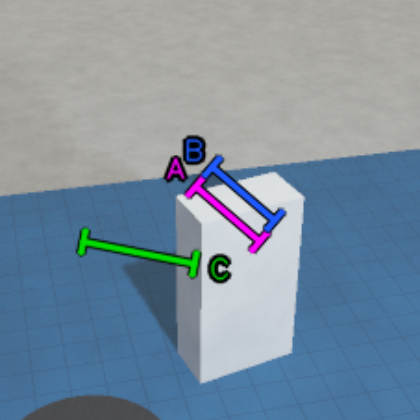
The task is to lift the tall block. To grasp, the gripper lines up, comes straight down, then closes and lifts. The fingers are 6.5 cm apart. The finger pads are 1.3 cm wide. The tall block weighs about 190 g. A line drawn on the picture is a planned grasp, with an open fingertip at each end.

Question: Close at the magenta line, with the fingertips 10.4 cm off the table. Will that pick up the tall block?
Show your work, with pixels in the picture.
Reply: Open fingertips: (195, 186) and (259, 241)
Way in: clear.
The fingers overlap it by 0.5 cm from their tips.
Width at the pads: 3.1 cm
Once gripped, the pads press on it head-on.
Weight: about 190 g
Center of mass: (237, 279), 1.1 cm horizontally from the middle of where it's gripped
The pads can hold that.
Answer: Yes
